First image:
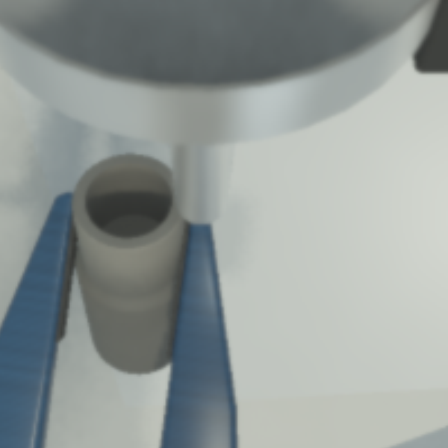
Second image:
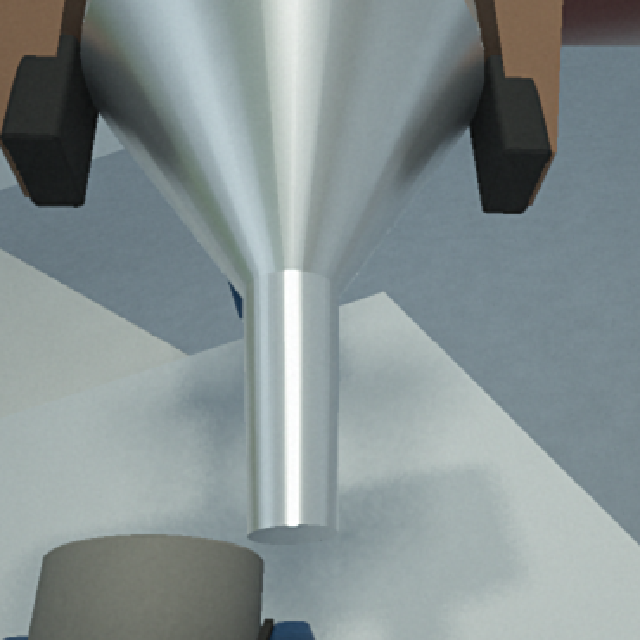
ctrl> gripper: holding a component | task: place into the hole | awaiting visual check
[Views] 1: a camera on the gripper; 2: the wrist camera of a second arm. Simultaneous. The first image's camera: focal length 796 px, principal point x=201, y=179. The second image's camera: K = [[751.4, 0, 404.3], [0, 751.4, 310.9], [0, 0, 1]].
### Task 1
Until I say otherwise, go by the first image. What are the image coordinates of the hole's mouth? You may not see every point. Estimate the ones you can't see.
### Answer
x=128, y=199

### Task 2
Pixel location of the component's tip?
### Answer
x=201, y=202

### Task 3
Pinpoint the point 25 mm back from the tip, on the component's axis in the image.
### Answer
x=201, y=135

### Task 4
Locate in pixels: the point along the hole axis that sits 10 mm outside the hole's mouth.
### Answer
x=126, y=174

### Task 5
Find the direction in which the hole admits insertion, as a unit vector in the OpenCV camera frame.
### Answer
[-0.03, 0.54, 0.84]

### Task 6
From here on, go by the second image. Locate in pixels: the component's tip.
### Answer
x=292, y=535

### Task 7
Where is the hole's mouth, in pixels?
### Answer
x=157, y=560

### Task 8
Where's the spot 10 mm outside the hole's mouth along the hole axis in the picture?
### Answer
x=167, y=475

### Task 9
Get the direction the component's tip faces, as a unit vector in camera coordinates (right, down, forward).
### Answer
[0.08, 0.88, -0.47]

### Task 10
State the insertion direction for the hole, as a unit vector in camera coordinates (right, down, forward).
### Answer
[0.05, 0.86, -0.51]

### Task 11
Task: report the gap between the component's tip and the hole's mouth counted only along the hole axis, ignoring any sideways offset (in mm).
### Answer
2

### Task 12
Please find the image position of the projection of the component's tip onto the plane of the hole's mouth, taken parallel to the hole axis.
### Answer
x=292, y=554

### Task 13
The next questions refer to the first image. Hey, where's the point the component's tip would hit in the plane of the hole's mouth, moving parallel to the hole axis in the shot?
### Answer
x=201, y=207

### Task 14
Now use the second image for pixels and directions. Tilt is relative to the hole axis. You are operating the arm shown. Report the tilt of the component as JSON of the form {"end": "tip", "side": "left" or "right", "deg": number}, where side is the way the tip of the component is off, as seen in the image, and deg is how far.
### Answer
{"end": "tip", "side": "right", "deg": 2.0}

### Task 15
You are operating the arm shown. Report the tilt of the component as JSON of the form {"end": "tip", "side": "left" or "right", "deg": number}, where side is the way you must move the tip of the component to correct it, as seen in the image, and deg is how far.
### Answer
{"end": "tip", "side": "left", "deg": 2.0}

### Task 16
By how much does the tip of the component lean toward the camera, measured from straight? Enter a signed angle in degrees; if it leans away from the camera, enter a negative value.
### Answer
-1.6°

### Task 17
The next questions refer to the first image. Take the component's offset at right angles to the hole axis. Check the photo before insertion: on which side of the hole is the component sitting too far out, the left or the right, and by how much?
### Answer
The right, 15 mm

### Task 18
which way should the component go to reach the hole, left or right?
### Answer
left

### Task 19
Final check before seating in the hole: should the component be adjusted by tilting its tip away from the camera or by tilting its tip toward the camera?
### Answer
It should be adjusted by tilting its tip 1.7° toward the camera.
